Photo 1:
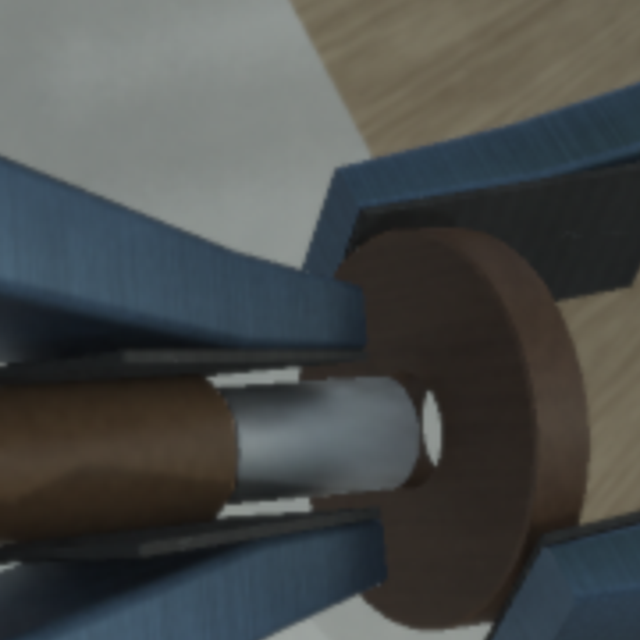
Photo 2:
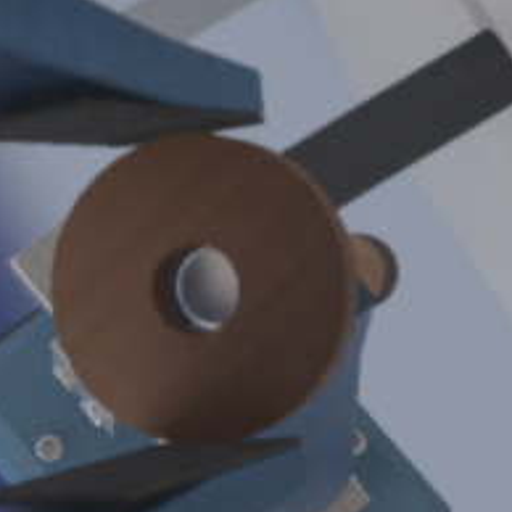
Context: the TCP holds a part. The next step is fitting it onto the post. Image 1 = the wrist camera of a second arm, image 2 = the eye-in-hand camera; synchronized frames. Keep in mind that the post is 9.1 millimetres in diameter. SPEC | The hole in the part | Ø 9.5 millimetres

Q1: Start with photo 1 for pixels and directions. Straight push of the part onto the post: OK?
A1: Yes. It's lined up and straight, so guide it straight on.
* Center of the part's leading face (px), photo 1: [405, 430]
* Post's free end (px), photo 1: [390, 432]
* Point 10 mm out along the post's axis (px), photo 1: [487, 423]
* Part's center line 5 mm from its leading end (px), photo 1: [454, 426]
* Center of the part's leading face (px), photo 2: [210, 287]
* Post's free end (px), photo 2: [214, 286]
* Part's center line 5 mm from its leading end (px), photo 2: [195, 289]
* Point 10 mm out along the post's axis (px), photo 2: [185, 289]
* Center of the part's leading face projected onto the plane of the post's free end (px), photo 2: [214, 287]
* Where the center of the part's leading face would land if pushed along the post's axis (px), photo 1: [390, 431]
